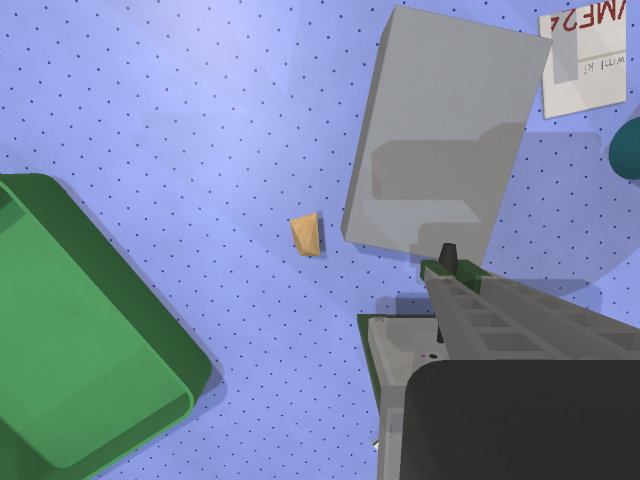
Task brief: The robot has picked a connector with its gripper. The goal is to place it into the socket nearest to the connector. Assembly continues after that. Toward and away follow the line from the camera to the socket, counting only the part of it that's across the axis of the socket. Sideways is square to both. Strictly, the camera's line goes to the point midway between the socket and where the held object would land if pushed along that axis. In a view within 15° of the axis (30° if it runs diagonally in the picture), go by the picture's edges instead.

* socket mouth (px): [433, 356]
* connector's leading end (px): [440, 342]
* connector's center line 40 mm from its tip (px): [448, 260]
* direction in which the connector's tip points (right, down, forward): [0.00, 0.97, 0.23]
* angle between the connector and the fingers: 90 degrees
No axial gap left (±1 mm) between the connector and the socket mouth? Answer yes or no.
no
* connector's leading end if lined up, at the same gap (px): [434, 343]
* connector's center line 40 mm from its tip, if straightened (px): [448, 260]
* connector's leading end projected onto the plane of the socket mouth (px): [439, 355]
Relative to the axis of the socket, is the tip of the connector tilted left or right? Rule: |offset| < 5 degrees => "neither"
neither
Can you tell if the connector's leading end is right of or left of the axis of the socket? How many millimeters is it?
right, 2.6 mm
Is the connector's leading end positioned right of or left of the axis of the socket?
right
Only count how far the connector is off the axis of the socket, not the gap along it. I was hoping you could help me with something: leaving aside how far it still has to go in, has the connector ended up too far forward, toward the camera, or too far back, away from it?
back
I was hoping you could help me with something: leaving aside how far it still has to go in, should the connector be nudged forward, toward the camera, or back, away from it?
forward
